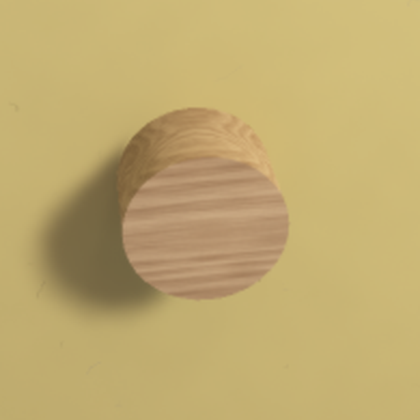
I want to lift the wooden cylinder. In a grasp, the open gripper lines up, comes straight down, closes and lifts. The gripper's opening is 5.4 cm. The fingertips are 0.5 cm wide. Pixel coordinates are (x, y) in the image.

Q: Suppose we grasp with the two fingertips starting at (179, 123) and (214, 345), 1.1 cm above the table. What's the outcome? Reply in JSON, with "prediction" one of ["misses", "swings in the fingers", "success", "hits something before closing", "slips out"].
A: {"prediction": "success"}
